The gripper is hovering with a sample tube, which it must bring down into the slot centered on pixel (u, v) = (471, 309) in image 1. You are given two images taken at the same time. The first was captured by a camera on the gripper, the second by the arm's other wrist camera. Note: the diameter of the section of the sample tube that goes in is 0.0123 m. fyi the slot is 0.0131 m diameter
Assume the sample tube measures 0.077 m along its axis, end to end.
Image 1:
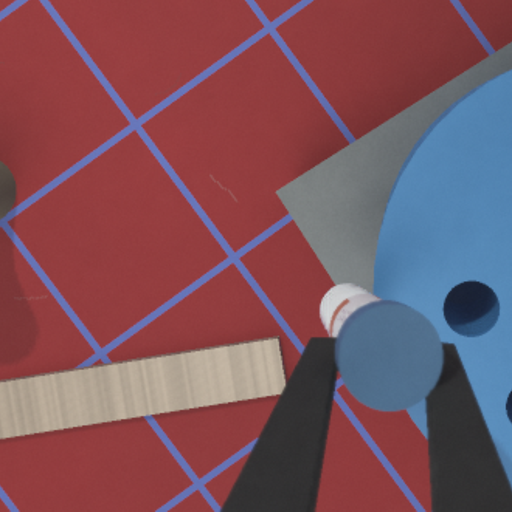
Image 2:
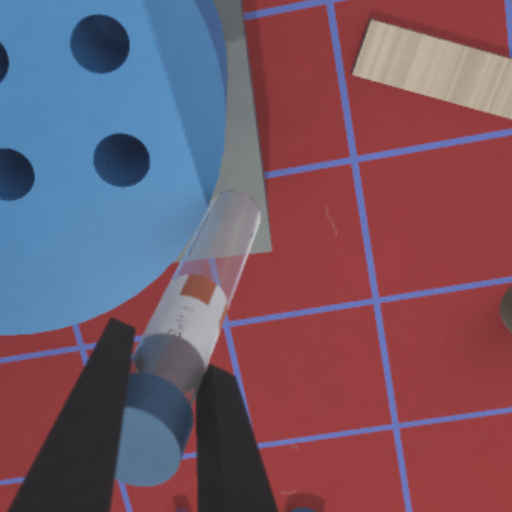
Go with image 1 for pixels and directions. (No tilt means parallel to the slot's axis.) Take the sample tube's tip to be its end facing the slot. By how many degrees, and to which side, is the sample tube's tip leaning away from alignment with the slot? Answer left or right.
9 degrees, left

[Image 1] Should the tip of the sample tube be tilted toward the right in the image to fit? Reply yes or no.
yes

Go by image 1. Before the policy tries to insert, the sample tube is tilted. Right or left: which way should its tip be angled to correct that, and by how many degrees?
Right, 9 degrees

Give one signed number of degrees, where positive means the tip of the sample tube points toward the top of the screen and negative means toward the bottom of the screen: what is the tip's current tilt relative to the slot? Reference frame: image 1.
-8

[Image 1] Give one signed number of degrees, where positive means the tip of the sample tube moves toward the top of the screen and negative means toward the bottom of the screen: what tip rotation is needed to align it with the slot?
8

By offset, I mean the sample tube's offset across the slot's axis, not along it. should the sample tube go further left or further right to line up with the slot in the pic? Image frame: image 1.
further right

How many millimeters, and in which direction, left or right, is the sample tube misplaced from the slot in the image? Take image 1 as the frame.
28.7 mm, left
